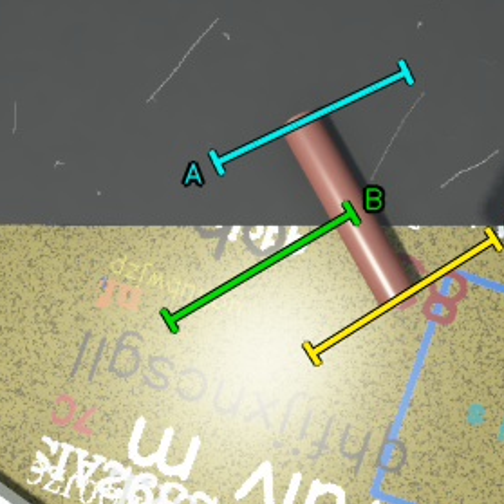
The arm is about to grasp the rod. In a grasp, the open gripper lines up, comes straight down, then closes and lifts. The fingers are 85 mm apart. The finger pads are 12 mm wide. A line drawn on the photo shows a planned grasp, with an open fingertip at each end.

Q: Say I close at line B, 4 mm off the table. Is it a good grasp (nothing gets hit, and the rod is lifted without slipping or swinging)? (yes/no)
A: no
